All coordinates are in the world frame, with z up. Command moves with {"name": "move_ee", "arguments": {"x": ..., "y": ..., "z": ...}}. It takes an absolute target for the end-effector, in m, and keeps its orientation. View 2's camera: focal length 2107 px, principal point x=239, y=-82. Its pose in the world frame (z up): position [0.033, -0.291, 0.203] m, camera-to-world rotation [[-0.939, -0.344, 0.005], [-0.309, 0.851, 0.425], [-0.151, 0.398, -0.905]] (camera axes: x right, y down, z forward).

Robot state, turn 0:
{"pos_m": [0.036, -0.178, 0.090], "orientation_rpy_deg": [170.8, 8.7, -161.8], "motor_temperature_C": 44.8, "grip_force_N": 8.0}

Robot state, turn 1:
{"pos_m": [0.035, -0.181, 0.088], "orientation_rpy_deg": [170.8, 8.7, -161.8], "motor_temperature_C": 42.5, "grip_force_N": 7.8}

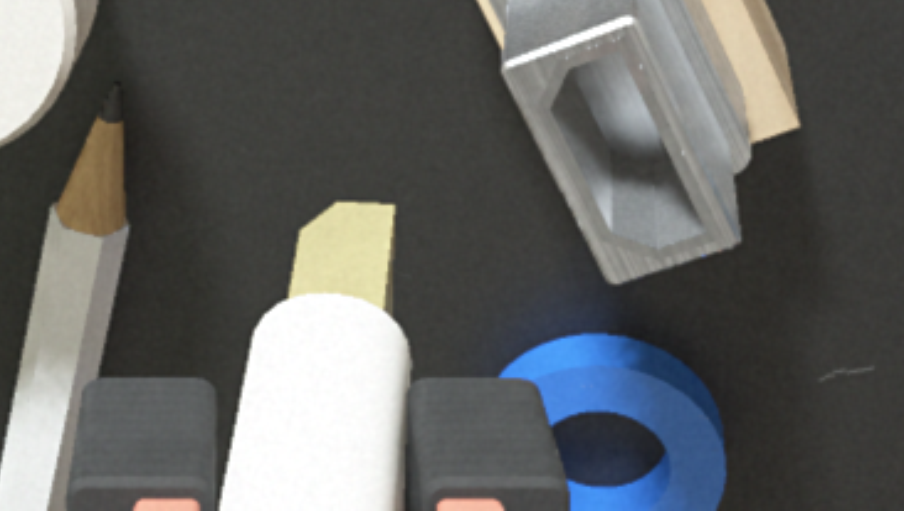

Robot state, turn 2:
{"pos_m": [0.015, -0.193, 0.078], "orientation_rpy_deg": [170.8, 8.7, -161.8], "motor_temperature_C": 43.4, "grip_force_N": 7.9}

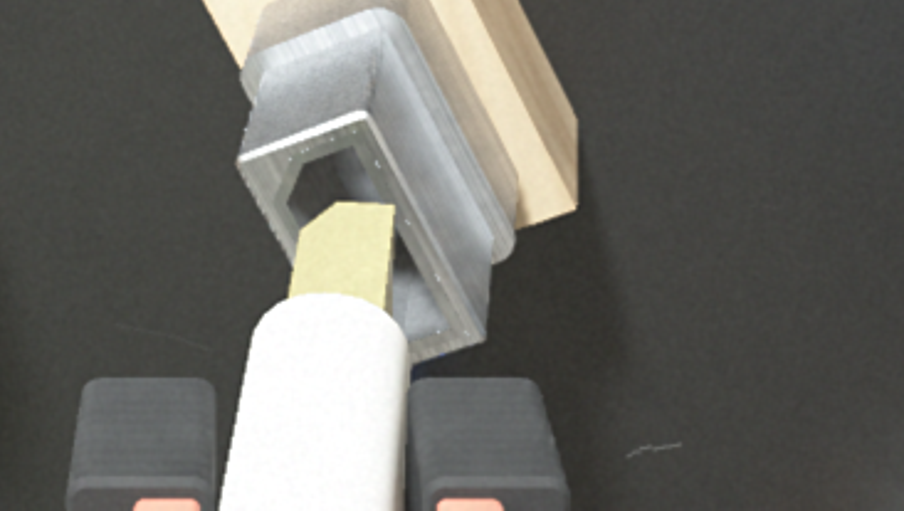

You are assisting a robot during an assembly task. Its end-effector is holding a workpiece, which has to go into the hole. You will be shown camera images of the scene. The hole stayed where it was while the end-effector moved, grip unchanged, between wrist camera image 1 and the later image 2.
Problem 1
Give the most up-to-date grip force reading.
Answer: 7.9 N
